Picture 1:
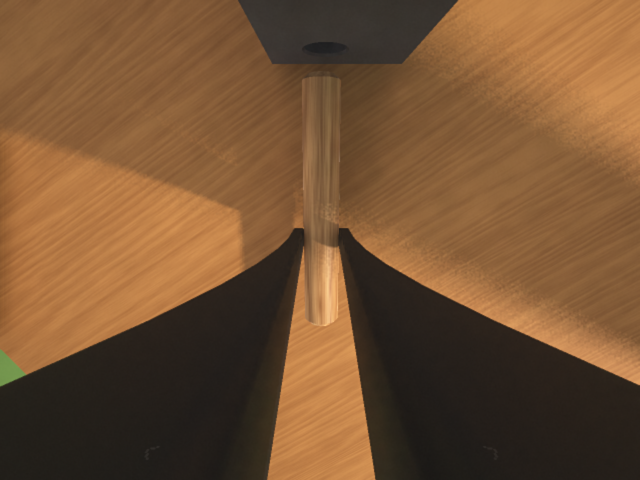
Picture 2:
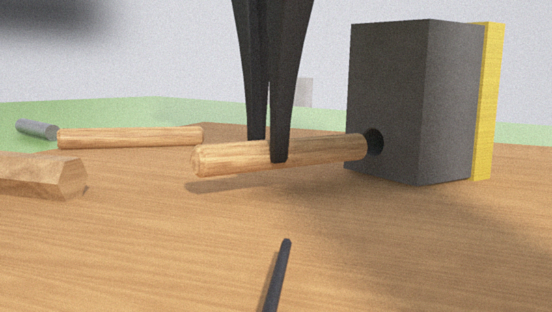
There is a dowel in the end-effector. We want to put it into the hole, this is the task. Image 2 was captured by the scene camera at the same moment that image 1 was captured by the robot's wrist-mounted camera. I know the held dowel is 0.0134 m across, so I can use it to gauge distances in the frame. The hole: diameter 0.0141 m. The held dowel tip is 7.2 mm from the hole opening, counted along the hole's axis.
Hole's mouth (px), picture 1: [325, 49]
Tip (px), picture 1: [321, 74]
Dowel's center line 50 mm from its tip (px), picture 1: [321, 218]
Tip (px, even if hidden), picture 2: [360, 146]
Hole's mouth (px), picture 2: [372, 142]
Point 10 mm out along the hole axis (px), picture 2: [358, 143]
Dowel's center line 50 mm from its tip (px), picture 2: [280, 153]
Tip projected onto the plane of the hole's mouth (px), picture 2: [370, 145]
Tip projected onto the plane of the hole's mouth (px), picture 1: [321, 51]

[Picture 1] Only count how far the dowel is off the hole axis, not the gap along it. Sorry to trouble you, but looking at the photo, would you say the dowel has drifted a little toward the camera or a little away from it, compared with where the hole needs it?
away
